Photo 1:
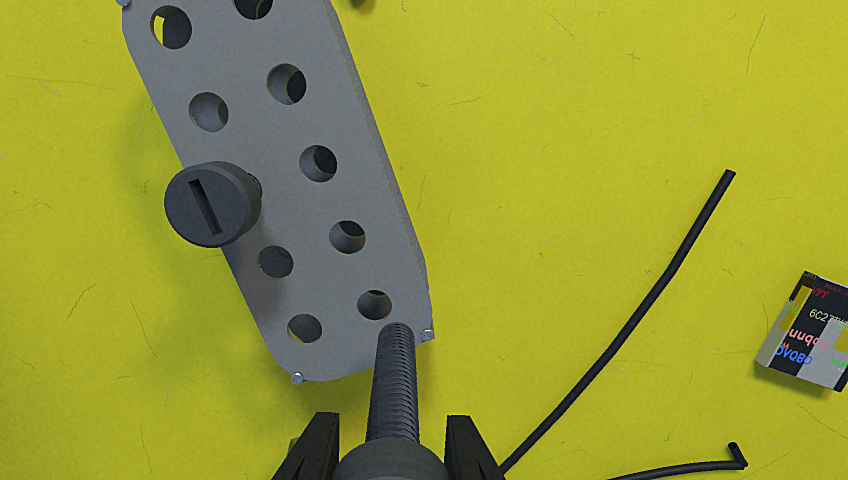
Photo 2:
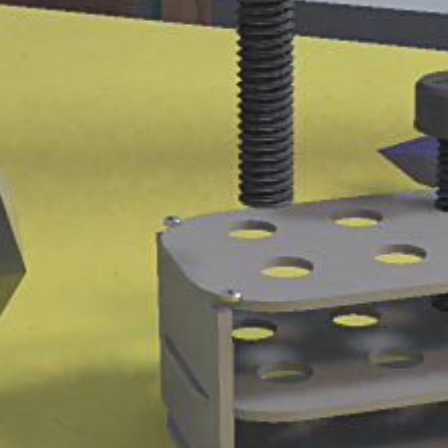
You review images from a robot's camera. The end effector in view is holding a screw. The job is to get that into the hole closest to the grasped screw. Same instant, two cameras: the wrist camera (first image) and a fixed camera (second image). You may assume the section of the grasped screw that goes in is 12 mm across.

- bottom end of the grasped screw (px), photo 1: (396, 338)
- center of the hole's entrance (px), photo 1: (374, 306)
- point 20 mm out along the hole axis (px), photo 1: (370, 330)
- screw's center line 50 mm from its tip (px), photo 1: (392, 439)
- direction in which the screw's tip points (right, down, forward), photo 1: [-0.04, -0.24, 0.97]
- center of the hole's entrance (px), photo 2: (285, 266)
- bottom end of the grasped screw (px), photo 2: (266, 200)
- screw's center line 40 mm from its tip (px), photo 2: (265, 10)
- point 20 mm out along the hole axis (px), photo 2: (285, 178)
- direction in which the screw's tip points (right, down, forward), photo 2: [0.03, 0.94, 0.35]
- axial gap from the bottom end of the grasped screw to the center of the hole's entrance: 18 mm
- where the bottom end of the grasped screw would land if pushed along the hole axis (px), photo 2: (266, 279)
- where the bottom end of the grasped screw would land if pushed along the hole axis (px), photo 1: (397, 316)

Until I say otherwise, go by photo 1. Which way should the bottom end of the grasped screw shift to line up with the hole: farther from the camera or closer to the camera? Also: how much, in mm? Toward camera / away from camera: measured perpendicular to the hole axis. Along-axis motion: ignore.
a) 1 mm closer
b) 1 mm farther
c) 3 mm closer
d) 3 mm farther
c

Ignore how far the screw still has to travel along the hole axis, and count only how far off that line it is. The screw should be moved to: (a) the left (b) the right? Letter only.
a

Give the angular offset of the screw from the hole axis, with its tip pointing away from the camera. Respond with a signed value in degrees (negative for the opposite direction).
0

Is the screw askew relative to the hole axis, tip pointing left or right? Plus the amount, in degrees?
0 degrees
